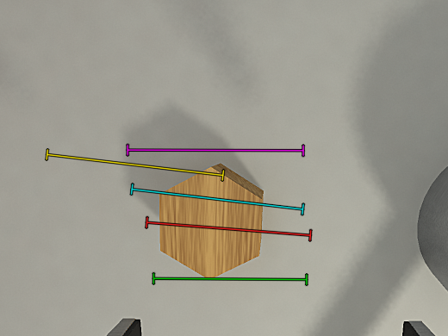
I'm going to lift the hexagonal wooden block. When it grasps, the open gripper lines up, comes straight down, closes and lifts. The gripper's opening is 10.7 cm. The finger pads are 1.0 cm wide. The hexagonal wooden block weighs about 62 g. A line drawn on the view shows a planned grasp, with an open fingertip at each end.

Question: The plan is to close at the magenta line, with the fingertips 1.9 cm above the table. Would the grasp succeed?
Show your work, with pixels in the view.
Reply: Open fingertips: (127, 150) and (303, 150)
Way in: clear.
Between the pads: nothing. They close 0.4 cm to the side of it.
Answer: No
